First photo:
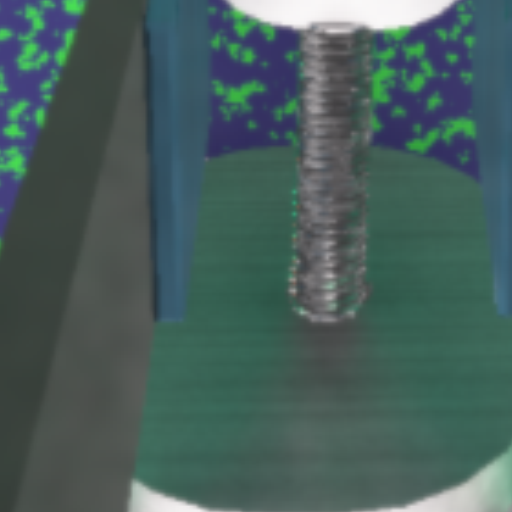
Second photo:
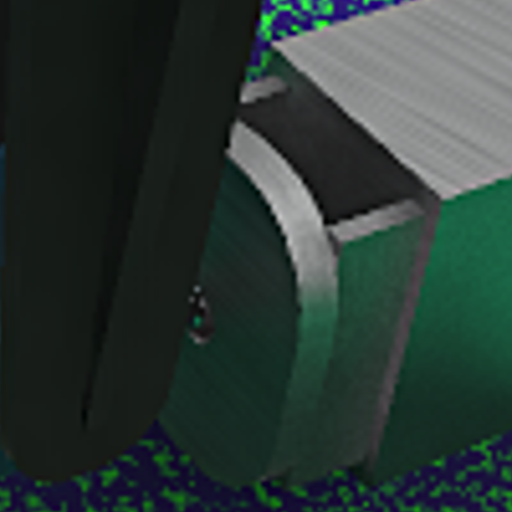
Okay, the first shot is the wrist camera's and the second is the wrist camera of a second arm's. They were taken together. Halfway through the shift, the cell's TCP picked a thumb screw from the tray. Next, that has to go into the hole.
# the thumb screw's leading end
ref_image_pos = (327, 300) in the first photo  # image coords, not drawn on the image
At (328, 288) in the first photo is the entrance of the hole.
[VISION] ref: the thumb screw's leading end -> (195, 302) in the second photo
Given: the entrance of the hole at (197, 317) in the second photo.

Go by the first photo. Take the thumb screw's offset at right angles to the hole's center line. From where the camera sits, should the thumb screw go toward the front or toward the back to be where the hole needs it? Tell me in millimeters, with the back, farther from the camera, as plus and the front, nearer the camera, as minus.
+3 mm

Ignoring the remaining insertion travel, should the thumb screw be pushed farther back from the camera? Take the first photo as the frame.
Yes.
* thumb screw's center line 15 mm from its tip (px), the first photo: (333, 135)
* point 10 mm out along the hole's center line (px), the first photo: (328, 181)
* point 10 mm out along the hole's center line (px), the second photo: (130, 341)
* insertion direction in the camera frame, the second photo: [0.86, -0.29, 0.41]
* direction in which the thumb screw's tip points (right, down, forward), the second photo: [0.88, -0.27, 0.39]
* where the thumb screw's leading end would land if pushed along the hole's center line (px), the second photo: (200, 300)
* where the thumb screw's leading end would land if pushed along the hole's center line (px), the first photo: (327, 309)
